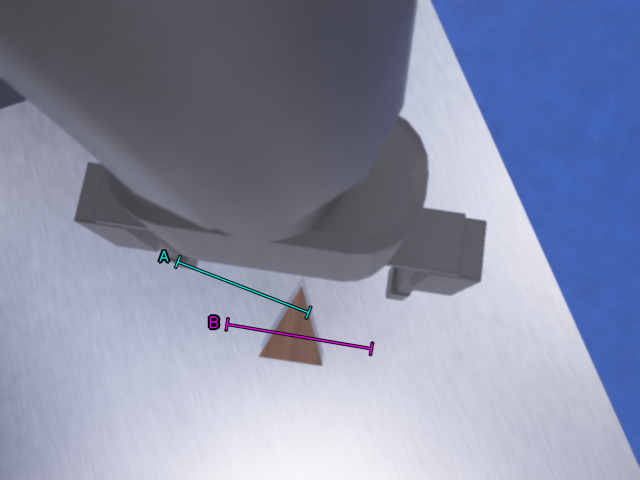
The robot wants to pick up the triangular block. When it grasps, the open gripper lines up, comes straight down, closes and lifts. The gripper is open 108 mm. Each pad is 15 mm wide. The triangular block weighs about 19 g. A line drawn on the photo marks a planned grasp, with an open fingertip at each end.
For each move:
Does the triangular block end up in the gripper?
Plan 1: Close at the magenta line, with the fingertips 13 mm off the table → Yes.
